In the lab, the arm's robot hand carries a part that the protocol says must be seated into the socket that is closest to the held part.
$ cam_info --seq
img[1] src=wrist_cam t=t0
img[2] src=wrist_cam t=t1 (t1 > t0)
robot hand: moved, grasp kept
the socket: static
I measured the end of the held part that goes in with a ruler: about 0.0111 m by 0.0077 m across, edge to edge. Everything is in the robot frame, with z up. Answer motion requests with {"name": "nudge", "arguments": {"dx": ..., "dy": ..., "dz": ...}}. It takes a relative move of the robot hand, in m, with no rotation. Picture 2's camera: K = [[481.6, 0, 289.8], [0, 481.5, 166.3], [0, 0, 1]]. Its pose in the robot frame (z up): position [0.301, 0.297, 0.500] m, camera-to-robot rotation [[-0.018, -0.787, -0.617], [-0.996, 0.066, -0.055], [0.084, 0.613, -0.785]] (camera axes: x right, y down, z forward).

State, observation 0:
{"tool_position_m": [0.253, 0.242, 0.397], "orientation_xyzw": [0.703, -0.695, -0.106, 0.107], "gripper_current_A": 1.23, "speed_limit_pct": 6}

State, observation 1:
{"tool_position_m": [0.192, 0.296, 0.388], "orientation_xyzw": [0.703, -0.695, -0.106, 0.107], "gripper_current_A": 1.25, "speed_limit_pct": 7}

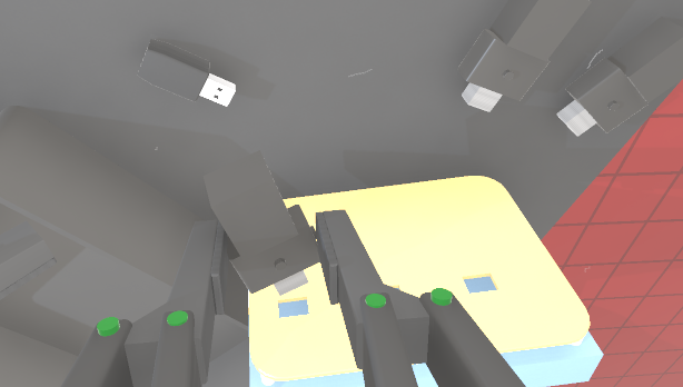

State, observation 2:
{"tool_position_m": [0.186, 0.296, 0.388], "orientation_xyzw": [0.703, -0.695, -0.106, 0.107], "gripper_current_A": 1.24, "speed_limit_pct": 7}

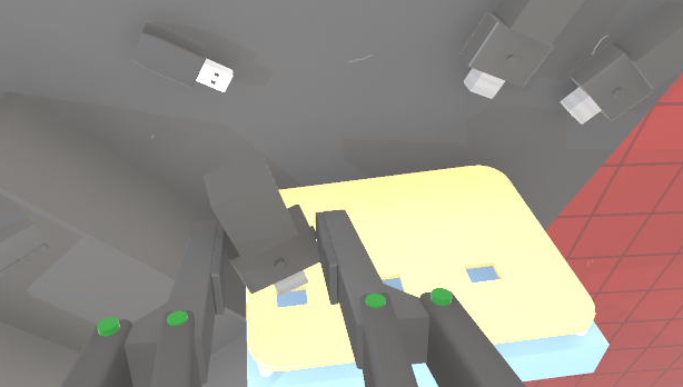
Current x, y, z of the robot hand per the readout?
[0.186, 0.296, 0.388]

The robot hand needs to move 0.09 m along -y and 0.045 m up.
{"name": "nudge", "arguments": {"dx": 0.000, "dy": -0.090, "dz": 0.045}}
